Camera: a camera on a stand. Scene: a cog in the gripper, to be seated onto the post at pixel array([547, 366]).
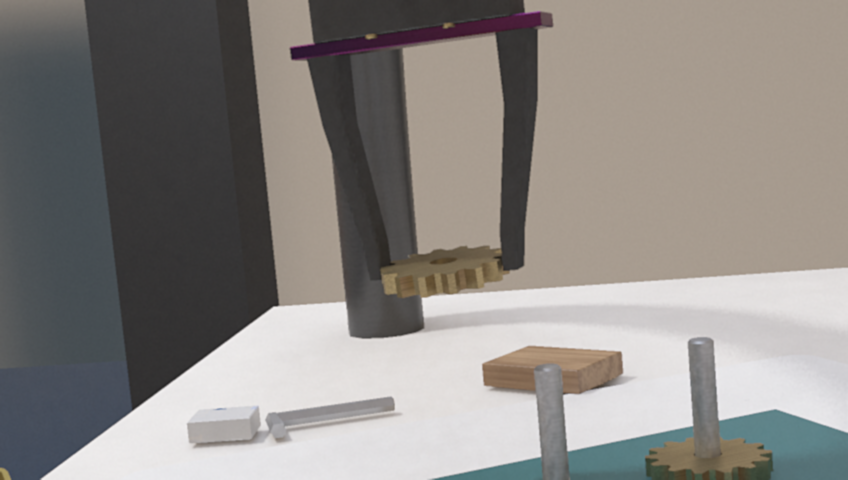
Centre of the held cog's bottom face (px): (446, 280)
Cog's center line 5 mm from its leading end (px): (444, 268)
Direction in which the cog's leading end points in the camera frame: [0.15, 0.97, 0.19]
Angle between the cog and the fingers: 6°
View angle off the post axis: 77°
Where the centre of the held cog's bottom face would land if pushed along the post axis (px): (453, 363)
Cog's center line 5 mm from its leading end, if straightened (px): (445, 268)
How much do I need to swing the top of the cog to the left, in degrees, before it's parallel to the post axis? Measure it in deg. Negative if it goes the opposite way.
-3
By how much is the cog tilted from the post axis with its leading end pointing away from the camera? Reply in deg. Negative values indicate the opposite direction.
5
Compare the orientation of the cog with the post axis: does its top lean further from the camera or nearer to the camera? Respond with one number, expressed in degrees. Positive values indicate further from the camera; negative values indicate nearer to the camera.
-5
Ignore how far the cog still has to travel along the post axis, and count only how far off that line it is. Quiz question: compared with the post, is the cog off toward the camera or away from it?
Away from it
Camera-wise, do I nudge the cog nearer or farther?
nearer
